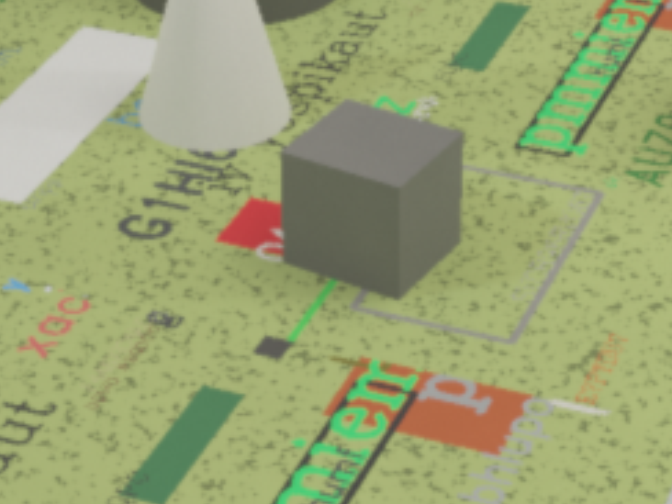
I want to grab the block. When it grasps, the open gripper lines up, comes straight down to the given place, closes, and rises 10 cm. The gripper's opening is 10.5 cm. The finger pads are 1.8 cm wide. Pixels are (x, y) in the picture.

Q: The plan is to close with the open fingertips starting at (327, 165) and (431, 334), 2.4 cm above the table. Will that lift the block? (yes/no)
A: no
